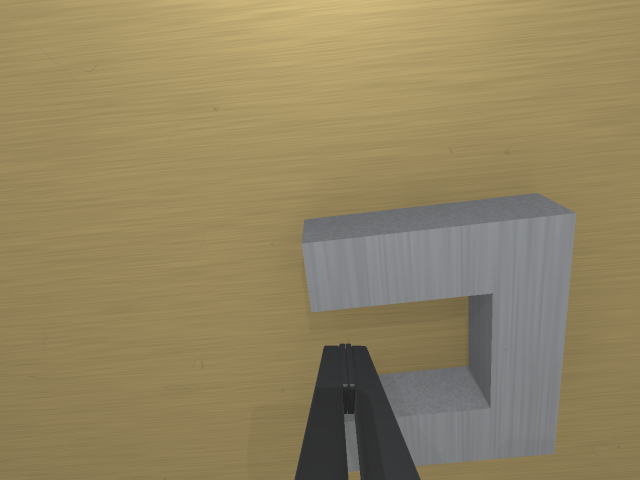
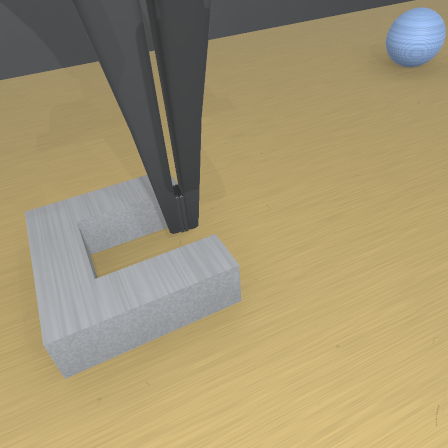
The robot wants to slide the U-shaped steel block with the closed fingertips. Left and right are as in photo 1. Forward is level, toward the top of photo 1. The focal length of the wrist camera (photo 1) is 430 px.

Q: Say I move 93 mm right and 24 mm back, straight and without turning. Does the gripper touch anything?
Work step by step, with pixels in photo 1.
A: Path of the gripper's tip: (344, 356) to (581, 409)
Height above the table: 16 mm to 16 mm
After 42 mm, a finger hits the U-shaped steel block at (476, 410).
Answer: Yes

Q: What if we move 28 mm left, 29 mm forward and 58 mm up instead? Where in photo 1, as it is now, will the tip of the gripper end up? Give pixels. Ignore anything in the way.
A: (233, 403)
